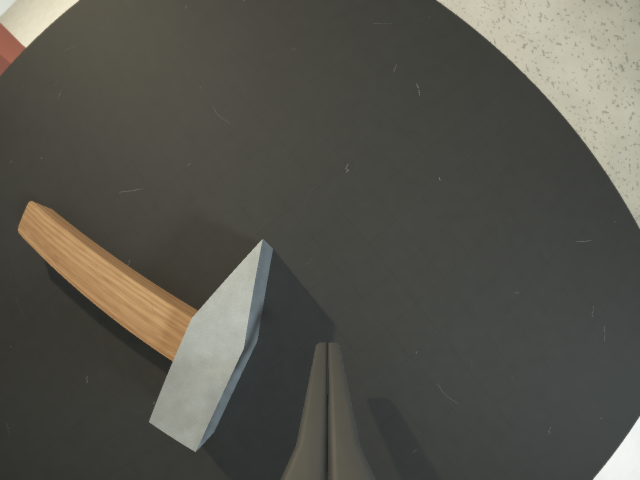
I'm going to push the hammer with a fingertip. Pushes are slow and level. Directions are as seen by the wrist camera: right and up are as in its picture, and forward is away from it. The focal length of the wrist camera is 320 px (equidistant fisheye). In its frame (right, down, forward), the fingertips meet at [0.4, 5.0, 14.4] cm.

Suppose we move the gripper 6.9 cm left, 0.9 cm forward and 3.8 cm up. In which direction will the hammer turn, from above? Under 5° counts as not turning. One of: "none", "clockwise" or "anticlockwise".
anticlockwise

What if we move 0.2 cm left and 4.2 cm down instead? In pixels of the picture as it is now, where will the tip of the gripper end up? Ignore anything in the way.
[324, 421]

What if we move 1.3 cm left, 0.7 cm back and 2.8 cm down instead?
[299, 404]

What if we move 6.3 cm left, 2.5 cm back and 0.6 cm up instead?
[176, 345]

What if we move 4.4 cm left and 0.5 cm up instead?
[235, 333]

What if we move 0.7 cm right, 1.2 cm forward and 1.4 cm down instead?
[341, 363]

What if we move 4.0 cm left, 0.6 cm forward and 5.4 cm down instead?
[253, 430]
